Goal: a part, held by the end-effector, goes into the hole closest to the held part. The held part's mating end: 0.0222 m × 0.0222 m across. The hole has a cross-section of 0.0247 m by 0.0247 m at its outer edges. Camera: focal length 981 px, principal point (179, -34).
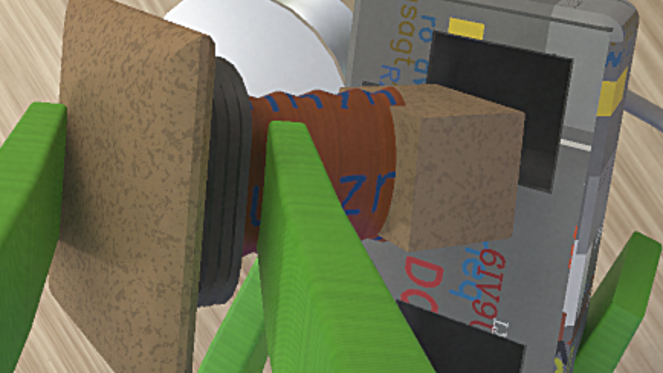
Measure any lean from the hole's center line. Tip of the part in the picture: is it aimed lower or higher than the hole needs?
lower

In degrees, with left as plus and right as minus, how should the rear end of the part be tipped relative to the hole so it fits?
-31°

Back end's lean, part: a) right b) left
b

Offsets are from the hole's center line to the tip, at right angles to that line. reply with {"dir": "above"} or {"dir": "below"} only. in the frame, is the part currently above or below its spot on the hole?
{"dir": "below"}

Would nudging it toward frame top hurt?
No

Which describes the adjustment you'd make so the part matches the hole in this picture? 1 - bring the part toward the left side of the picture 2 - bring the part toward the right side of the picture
2

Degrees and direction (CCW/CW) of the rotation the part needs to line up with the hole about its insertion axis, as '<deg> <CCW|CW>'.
5 CW
